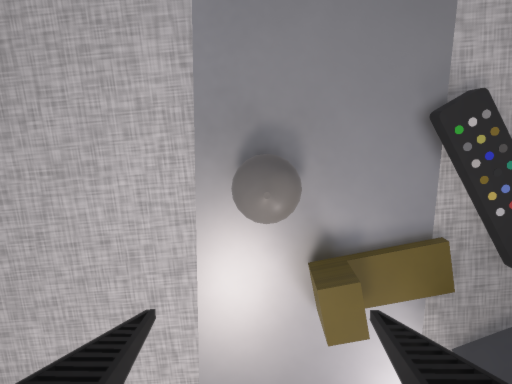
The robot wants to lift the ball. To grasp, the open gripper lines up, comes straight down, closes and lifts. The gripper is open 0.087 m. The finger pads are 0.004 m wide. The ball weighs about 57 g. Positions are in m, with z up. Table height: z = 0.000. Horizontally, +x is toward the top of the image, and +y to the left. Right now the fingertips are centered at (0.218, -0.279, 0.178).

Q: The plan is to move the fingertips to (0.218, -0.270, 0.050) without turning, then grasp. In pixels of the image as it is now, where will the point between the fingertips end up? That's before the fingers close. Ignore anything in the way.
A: (250, 227)

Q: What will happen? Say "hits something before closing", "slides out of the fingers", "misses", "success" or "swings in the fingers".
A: misses

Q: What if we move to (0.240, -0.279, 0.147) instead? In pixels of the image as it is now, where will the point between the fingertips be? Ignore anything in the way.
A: (262, 238)

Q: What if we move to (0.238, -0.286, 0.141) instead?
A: (276, 240)

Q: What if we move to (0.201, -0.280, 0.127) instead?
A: (263, 294)
